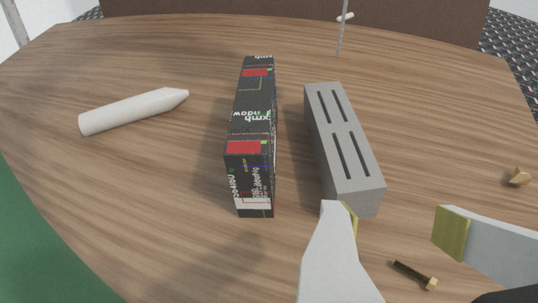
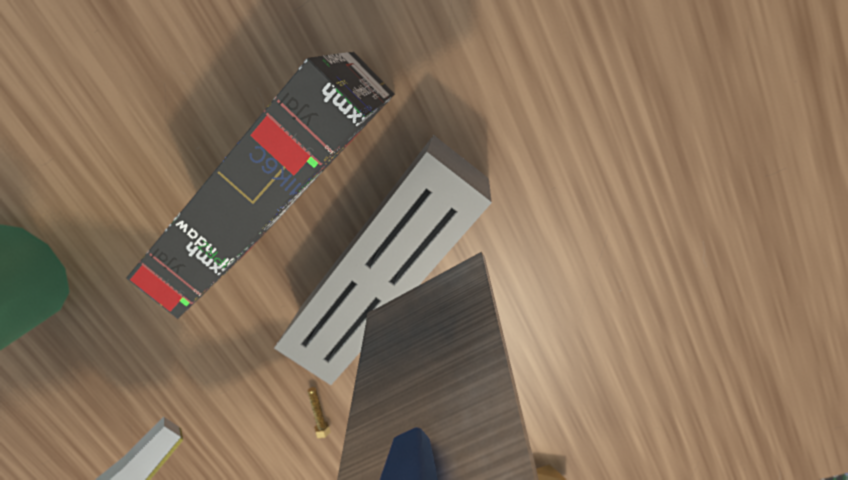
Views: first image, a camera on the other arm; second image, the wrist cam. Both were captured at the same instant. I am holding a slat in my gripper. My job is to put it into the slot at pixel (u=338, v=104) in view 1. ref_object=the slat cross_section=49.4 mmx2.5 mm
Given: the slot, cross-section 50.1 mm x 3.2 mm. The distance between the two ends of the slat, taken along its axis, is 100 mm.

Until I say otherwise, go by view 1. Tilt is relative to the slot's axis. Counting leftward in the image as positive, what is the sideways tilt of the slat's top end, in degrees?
-6°

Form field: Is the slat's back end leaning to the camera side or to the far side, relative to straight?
The back end leans 2° to the far side.

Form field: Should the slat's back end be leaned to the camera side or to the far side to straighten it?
The back end should be leaned 2° to the camera side.

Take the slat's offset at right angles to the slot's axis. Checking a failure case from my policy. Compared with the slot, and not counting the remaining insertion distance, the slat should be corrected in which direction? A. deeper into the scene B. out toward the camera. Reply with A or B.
B

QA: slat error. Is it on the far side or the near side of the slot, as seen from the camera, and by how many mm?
Far side, 10.5 mm

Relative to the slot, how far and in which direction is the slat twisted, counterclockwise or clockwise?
It's twisted 21° clockwise.

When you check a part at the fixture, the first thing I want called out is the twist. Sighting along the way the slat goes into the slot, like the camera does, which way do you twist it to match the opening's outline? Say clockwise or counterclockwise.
counterclockwise

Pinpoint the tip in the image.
[339, 44]

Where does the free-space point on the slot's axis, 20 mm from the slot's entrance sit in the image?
[340, 86]

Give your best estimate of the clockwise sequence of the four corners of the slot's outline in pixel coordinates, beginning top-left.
[330, 89], [333, 88], [348, 121], [344, 121]

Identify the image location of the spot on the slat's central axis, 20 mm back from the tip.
[342, 22]

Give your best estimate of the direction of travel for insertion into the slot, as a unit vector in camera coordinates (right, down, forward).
[0.07, 0.70, 0.71]

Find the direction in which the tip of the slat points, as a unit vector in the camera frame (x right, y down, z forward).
[-0.04, 0.71, 0.70]

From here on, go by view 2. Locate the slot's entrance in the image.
[421, 248]

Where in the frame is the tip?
[424, 285]

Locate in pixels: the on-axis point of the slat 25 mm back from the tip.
[424, 325]

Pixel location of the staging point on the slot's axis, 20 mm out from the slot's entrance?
[417, 265]

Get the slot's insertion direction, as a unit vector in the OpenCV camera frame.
[0.09, -0.38, 0.92]

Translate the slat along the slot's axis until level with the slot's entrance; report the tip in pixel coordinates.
[435, 230]

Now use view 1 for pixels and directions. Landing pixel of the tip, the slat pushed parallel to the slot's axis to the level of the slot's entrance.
[335, 97]

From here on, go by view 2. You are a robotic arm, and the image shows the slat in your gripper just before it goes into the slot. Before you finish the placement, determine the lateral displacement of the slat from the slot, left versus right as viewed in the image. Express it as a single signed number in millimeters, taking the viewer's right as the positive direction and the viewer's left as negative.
+4.4 mm

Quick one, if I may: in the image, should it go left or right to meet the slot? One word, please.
left
